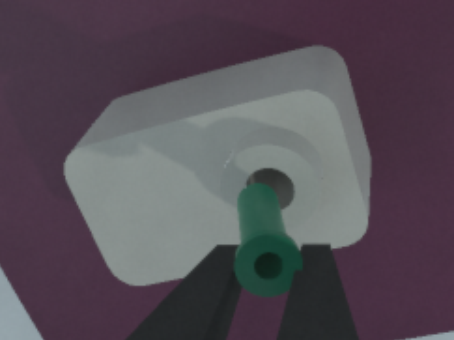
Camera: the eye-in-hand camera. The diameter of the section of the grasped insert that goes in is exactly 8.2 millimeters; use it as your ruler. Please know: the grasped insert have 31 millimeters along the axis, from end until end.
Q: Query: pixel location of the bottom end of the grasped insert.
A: x=257, y=202
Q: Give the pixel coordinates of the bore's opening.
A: x=269, y=190
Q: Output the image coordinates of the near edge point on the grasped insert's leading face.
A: x=262, y=183
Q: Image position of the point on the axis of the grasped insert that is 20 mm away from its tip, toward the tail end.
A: x=263, y=239
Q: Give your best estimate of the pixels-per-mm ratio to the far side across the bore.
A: 4.3
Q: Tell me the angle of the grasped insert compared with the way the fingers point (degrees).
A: 14
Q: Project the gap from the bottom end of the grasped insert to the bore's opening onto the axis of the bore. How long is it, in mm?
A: 2.3 mm
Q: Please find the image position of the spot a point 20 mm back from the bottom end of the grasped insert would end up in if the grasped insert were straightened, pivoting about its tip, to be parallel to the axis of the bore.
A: x=240, y=259
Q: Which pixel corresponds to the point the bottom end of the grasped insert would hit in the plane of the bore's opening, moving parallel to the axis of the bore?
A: x=259, y=197
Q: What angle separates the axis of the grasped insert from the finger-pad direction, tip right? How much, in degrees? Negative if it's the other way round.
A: -13
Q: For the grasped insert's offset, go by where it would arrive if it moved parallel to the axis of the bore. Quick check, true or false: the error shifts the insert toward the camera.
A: False
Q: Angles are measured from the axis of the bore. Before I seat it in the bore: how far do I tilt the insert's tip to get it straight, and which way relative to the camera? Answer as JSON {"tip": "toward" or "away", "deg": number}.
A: {"tip": "toward", "deg": 14}
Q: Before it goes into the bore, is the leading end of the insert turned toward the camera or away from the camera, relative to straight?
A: away
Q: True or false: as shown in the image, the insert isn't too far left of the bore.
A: False
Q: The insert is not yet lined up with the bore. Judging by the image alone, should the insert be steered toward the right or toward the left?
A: Toward the right
